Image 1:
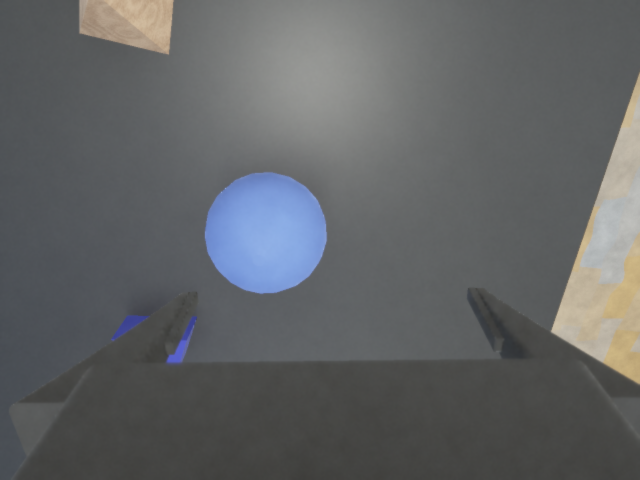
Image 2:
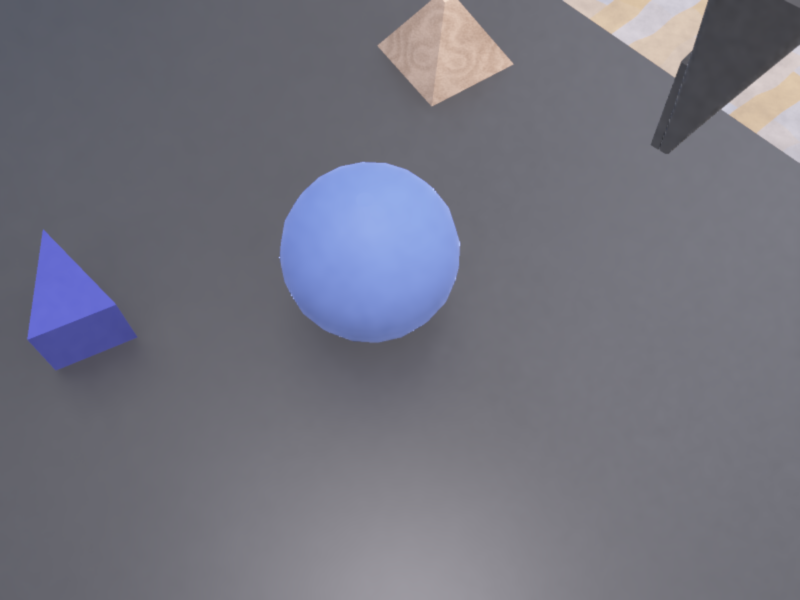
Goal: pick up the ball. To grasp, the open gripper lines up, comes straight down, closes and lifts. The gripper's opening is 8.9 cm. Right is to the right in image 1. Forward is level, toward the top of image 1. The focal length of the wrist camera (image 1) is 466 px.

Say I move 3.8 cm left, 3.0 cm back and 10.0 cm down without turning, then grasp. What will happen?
It's held firmly, and lifts cleanly.

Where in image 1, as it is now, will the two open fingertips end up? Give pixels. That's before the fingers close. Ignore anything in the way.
[181, 247] and [340, 245]

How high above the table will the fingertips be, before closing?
4.0 cm

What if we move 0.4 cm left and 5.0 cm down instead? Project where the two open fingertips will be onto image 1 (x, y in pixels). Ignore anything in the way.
[218, 235] and [426, 231]

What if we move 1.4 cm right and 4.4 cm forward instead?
[230, 170] and [535, 163]

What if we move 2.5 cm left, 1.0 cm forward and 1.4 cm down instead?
[135, 250] and [388, 246]

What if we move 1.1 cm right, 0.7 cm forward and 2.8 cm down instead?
[244, 243] and [479, 239]

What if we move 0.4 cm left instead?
[185, 296] and [453, 292]

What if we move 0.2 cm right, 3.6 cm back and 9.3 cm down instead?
[252, 262] and [415, 259]

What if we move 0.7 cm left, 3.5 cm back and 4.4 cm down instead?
[216, 311] and [414, 308]
